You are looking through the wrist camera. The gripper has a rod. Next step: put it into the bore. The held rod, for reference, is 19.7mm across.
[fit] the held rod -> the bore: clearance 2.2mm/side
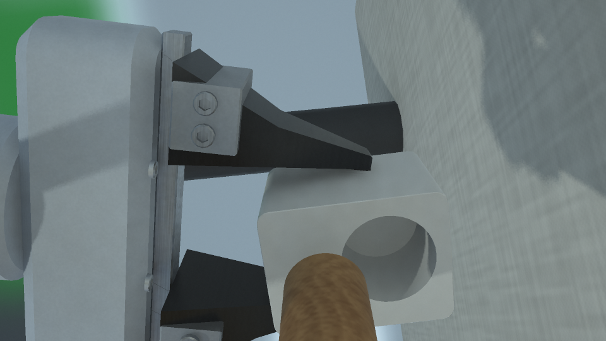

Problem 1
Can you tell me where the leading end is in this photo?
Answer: x=325, y=290

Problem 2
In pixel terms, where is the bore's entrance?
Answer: x=388, y=259

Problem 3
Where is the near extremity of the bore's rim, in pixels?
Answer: x=382, y=216

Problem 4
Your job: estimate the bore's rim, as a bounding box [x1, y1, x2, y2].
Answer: [341, 215, 436, 301]

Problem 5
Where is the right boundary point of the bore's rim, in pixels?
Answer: x=436, y=252

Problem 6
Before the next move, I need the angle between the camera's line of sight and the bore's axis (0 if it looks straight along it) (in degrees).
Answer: 28.0°

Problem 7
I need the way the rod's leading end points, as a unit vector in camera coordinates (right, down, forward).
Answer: [0.01, -0.30, 0.95]

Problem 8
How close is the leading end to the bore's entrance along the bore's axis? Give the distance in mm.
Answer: 11.1 mm

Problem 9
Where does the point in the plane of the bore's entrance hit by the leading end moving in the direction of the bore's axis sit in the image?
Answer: x=324, y=268

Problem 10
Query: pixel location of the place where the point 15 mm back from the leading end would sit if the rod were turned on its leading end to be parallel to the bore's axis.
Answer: x=327, y=327
